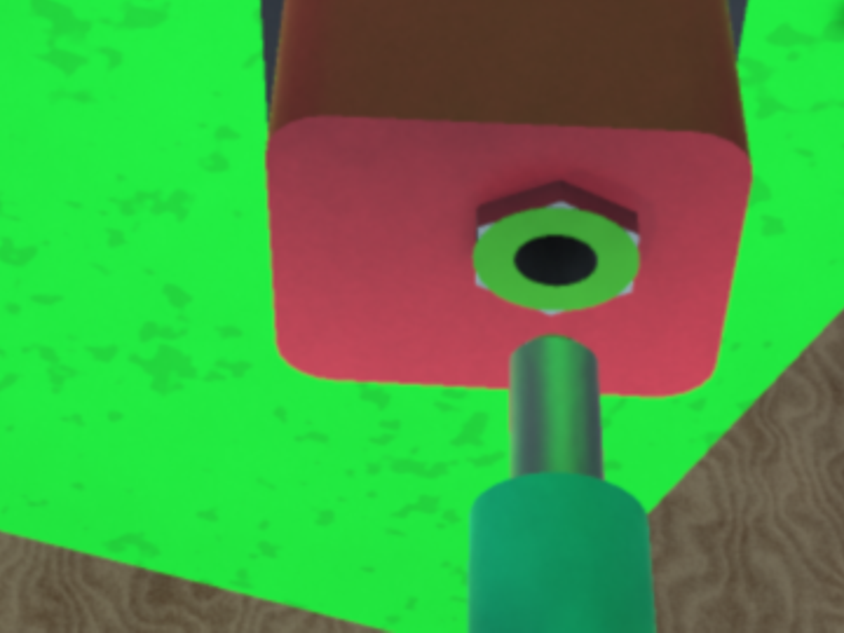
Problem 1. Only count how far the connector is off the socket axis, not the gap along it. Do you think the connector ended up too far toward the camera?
Yes
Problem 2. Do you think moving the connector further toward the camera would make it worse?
Yes
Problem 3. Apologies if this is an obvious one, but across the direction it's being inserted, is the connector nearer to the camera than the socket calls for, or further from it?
nearer
